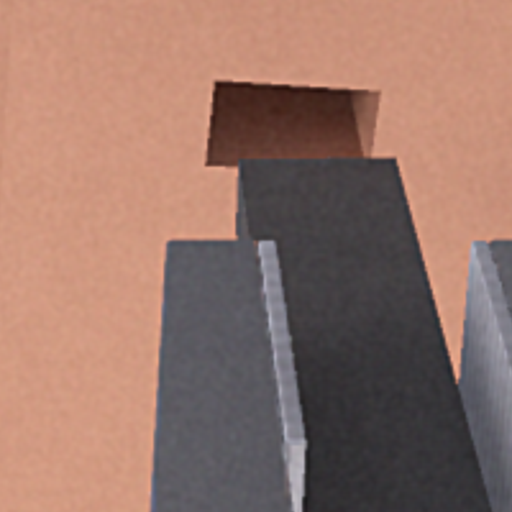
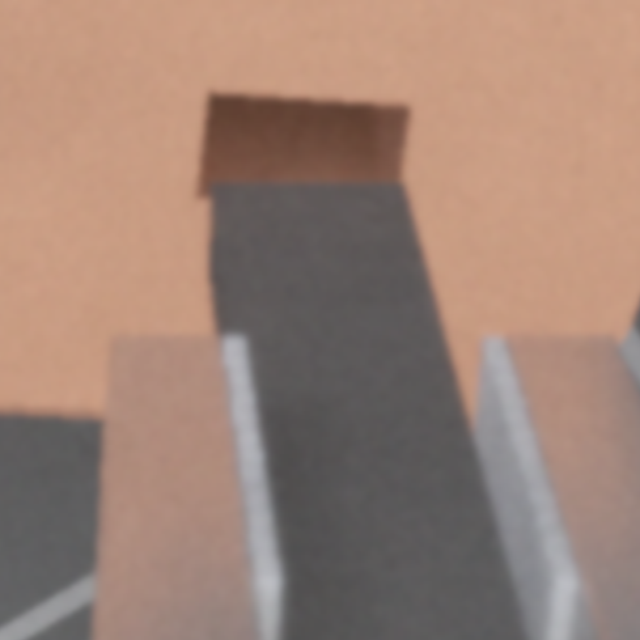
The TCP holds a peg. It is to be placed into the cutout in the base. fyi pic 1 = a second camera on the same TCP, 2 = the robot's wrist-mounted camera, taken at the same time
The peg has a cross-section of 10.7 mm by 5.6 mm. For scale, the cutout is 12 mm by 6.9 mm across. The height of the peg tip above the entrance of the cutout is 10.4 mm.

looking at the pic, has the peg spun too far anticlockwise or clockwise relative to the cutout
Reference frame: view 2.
anticlockwise
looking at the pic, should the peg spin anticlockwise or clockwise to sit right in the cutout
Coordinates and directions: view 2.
clockwise
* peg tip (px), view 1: [315, 194]
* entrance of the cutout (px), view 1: [292, 128]
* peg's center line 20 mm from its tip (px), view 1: [345, 344]
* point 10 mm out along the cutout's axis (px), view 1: [303, 191]
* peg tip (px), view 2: [305, 228]
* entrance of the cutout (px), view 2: [302, 152]
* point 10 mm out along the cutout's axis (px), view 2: [318, 224]
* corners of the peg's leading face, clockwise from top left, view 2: [210, 182], [405, 182], [399, 273], [207, 273]
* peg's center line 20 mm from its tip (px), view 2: [338, 399]
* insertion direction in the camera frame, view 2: [0.00, -0.48, 0.88]
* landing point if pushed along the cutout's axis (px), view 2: [289, 152]
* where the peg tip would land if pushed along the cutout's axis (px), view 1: [303, 128]
